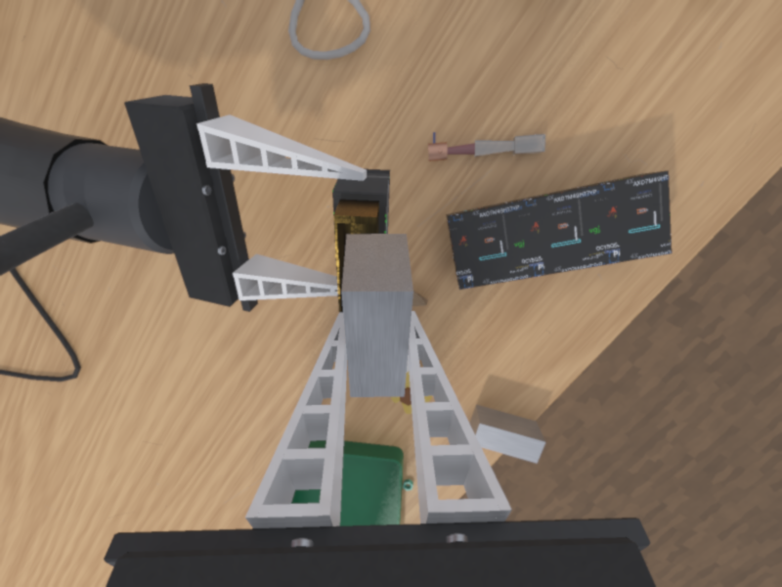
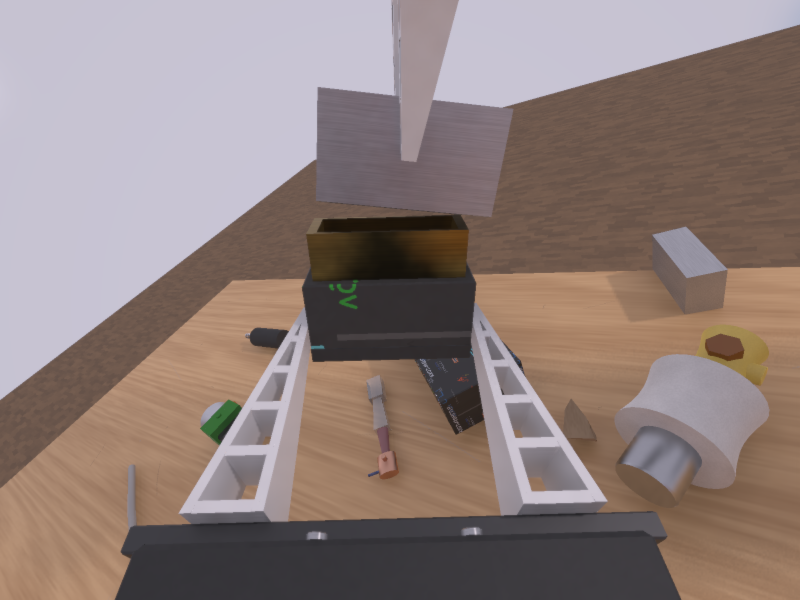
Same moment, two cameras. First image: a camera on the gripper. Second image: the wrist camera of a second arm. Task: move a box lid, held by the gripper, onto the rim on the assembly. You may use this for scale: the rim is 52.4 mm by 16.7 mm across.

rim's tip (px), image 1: (356, 273)
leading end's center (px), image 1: (376, 291)
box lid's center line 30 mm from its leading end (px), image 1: (377, 346)
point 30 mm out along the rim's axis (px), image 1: (347, 317)
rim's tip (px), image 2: (387, 223)
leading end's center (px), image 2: (403, 203)
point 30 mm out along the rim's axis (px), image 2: (384, 127)
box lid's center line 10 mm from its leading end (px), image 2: (406, 173)
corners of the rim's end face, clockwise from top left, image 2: (314, 218), (460, 214), (469, 229), (306, 233)
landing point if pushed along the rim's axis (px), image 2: (403, 215)
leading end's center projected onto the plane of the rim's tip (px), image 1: (377, 286)
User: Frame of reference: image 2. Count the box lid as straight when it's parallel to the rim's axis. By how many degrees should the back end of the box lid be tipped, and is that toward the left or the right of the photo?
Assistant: 6.8°, toward the left.
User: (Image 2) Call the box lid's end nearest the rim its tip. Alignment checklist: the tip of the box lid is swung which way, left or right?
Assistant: left
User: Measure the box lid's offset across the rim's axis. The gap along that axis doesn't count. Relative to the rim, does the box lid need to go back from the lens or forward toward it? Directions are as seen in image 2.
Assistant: Forward toward the lens, 9 mm.
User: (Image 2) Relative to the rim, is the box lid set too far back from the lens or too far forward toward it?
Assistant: Too far back from the lens, 9 mm.
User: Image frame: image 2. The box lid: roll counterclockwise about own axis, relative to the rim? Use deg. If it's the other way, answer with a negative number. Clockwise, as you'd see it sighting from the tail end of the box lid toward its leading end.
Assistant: 0.6
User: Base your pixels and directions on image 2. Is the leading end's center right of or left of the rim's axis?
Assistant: right
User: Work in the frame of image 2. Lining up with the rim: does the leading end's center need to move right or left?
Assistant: left
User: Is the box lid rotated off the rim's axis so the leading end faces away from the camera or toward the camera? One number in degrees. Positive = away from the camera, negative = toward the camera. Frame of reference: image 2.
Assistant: -4.3
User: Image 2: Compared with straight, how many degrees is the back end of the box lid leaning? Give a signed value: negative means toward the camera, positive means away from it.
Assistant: +4.3°
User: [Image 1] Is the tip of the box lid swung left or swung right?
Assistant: It's swung left.
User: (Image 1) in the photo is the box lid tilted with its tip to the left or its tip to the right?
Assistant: left
